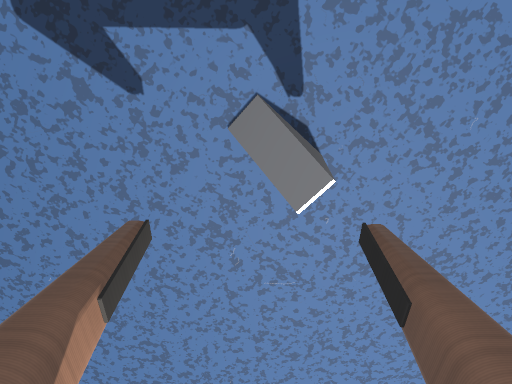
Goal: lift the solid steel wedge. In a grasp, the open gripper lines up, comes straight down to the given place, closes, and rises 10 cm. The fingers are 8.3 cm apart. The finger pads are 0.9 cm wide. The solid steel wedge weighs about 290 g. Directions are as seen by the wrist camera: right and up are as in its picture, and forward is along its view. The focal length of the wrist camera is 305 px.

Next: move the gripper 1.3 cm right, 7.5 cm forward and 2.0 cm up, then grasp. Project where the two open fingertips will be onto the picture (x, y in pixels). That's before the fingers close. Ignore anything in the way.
(212, 183) and (341, 185)

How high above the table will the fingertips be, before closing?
1.5 cm

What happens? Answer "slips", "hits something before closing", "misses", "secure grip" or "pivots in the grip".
slips
